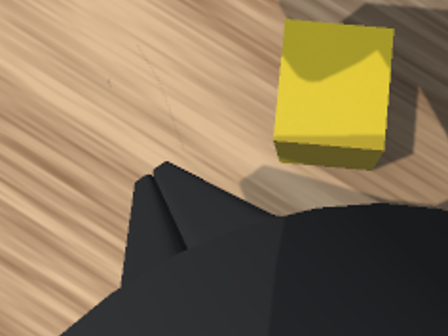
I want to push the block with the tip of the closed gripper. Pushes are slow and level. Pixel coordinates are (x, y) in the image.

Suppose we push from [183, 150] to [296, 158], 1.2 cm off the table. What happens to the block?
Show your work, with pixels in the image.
In the image, it goes mostly right.
The center of mass is at [332, 101]. Projected to the push's height, it's at [331, 105].
The push's line passes below the center of mass.
Pushing right, below the center of mass, turns it counterclockwise.
Answer: It slides, and turns counterclockwise by about 30° (seen from above).
